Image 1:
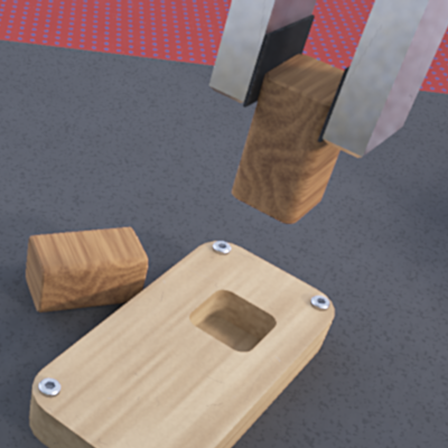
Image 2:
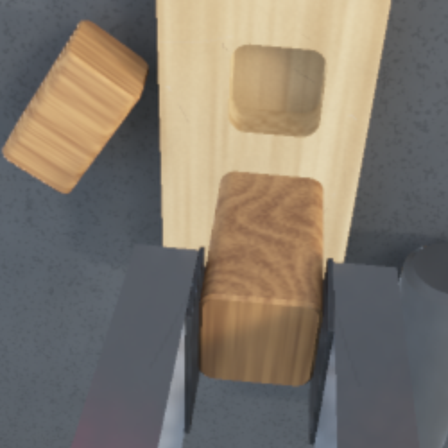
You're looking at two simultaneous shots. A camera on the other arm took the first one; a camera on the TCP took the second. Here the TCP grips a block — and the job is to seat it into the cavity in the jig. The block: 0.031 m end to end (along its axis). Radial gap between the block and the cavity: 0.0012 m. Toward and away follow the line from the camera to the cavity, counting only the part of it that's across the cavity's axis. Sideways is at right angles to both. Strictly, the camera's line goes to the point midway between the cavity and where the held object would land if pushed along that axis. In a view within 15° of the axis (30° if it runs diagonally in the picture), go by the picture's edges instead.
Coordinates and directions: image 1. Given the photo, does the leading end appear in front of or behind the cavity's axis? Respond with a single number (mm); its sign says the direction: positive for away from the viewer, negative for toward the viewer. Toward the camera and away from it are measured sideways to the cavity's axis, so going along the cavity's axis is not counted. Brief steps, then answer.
Image 1: leading end at (275, 197), cavity at (233, 319)
Image 2: leading end at (269, 215), cavity at (276, 92)
Let g be the gap along the axis, d the offset away from image 1's camera, and s the offset to the right in image 1
s ≈ 0.5 mm
In image 1 it looks 30.4 mm out along the axis: 0.75 g + 0.66 d = 30.4
In image 2 it looks 19.7 mm out along the axis: 0.46 g - 0.83 d - 0.31 s = 19.7
Solving: g = 41.4 mm, d = -1.0 mm
=> -1.0
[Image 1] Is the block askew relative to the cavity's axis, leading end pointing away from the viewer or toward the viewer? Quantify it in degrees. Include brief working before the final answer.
If it were straight, the block would be seen about 58° from end-on
It's seen about 58° from end-on
Its tail end leans 58 - 58 = 0°
=> 0°
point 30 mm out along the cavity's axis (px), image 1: (262, 231)
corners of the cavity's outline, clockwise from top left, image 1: (183, 319), (222, 285), (281, 320), (245, 356)
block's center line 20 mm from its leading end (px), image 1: (301, 121)
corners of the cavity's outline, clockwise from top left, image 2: (231, 42), (329, 51), (317, 138), (227, 130)
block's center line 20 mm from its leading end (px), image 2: (262, 294)
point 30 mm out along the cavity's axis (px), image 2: (268, 174)
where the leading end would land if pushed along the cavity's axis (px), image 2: (280, 96)
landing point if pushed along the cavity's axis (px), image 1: (234, 322)
